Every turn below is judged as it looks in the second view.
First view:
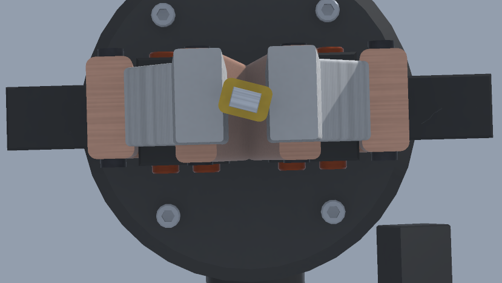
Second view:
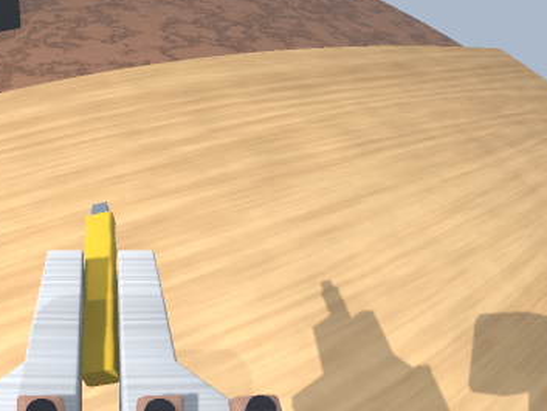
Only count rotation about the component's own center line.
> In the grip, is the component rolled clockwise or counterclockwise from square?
counterclockwise
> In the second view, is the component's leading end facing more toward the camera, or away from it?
away
